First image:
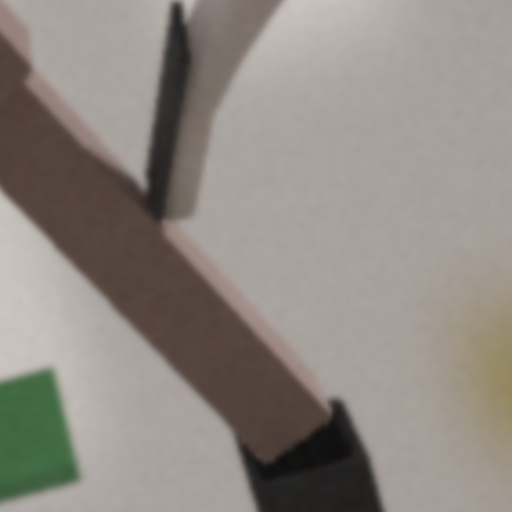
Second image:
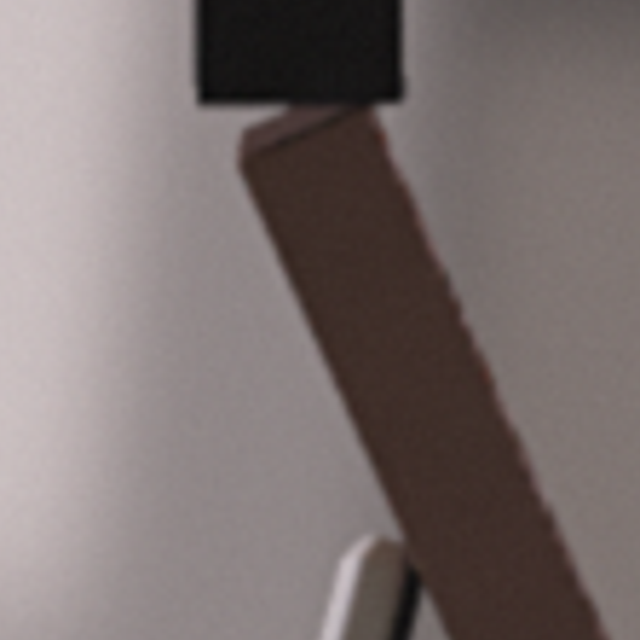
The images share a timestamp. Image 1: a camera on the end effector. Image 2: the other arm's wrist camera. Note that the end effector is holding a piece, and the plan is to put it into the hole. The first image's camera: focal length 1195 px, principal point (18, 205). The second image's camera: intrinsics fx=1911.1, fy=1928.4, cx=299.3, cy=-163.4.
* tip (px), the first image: (291, 419)
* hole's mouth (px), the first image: (297, 441)
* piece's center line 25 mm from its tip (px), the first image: (162, 282)
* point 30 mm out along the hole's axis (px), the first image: (236, 230)
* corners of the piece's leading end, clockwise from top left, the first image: (253, 419), (313, 376), (332, 418), (267, 463)
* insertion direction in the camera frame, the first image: [0.32, 0.87, 0.37]
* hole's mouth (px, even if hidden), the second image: (299, 88)
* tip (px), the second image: (299, 117)
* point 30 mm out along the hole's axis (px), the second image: (305, 498)
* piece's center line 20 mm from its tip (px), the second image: (409, 364)
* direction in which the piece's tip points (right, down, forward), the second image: [-0.41, -0.91, -0.06]
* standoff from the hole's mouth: 2 mm
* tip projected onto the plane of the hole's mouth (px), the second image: (298, 84)
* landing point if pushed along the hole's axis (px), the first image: (295, 434)
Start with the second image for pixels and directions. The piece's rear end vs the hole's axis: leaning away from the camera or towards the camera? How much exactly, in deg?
0°
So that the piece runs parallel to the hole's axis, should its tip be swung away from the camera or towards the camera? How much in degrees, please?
0°
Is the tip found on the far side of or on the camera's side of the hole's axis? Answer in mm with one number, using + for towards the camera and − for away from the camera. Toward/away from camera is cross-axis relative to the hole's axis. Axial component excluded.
-2
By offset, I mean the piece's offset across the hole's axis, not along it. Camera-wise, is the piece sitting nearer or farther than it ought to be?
farther
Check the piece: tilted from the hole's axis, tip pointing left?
yes
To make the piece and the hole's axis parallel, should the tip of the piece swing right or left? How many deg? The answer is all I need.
23° right
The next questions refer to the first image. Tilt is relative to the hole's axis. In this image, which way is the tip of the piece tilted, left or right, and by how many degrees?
Right, 23 degrees
